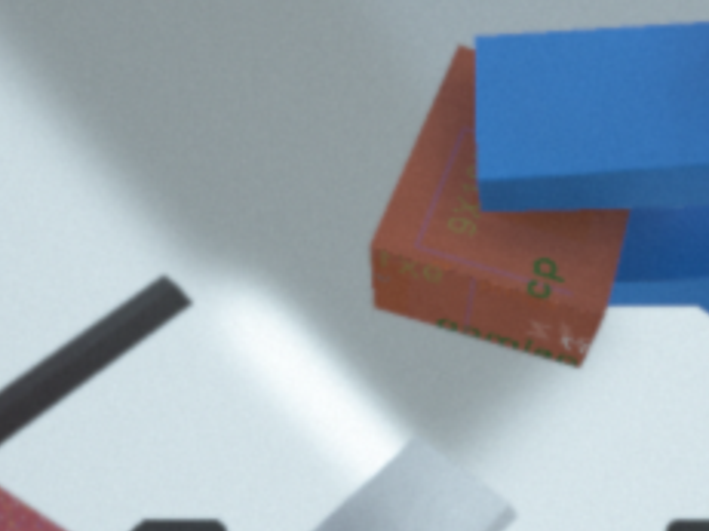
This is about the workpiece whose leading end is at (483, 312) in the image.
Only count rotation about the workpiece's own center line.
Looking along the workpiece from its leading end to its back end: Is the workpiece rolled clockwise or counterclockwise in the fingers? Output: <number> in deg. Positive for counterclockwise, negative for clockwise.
-9

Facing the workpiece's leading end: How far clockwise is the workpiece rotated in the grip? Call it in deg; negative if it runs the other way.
9

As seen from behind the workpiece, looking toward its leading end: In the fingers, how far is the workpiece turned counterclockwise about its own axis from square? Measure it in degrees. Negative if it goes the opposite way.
9

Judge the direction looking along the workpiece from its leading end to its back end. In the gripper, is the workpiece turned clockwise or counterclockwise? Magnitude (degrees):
9° clockwise
